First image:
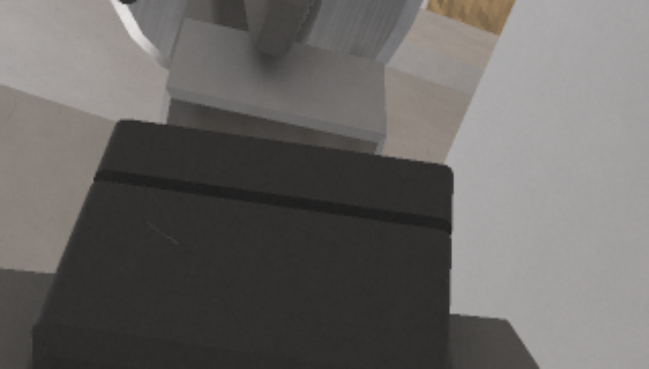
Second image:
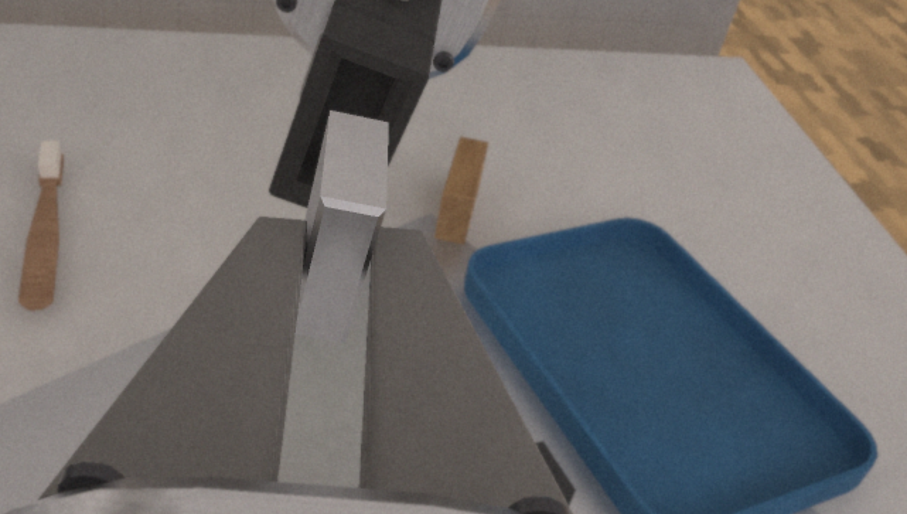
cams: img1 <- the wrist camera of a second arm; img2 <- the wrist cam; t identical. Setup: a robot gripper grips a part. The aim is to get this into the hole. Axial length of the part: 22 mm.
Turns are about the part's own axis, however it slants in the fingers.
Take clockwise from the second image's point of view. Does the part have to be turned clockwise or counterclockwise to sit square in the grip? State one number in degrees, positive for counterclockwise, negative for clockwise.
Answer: 7.8

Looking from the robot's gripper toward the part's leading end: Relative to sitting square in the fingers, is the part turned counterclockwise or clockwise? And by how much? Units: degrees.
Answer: 7.8 deg clockwise

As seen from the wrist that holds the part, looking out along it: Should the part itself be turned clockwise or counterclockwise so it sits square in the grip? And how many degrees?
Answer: 7.8 deg counterclockwise

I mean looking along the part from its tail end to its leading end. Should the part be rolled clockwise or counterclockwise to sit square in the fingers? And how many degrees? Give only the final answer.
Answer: 7.8 deg counterclockwise
